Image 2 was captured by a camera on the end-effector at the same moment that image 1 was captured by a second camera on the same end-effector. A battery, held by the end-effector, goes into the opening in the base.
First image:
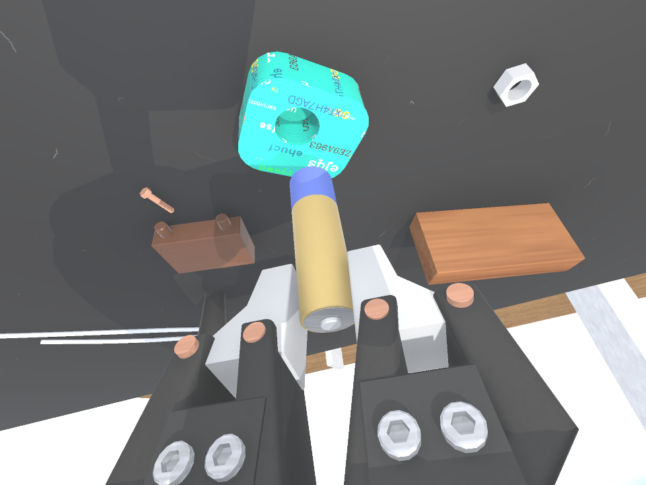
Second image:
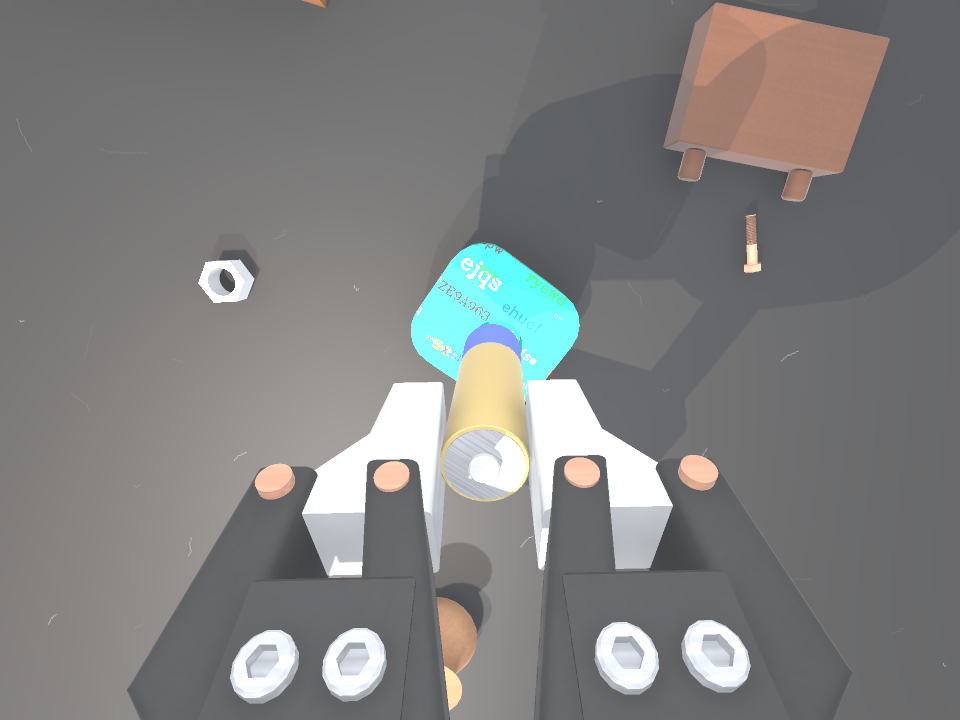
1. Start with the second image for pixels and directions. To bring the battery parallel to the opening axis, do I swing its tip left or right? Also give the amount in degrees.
1° left
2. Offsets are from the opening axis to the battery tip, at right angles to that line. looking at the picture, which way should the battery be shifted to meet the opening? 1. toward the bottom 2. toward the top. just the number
1
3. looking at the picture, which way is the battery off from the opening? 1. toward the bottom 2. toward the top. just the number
2
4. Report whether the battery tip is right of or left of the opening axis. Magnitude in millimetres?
1 mm left
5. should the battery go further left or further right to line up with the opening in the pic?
further right
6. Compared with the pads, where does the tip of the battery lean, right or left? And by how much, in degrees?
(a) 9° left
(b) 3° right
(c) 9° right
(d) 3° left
b
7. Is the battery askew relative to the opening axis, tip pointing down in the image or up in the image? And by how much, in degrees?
7° up
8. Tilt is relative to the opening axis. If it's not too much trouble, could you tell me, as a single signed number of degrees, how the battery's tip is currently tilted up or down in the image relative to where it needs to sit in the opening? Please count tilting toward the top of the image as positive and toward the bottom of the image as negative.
+7°
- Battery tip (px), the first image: [310, 182]
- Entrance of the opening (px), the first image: [297, 127]
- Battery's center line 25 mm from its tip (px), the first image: [318, 239]
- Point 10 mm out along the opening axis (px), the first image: [299, 146]
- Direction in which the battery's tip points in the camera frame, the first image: [-0.13, -0.76, 0.63]
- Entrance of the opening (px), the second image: [496, 346]
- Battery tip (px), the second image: [492, 350]
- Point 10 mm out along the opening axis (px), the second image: [496, 355]
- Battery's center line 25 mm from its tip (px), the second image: [489, 393]
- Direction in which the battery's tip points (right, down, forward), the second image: [0.03, -0.37, 0.93]
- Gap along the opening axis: 23 mm
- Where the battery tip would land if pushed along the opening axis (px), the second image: [492, 330]
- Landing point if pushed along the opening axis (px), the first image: [304, 137]
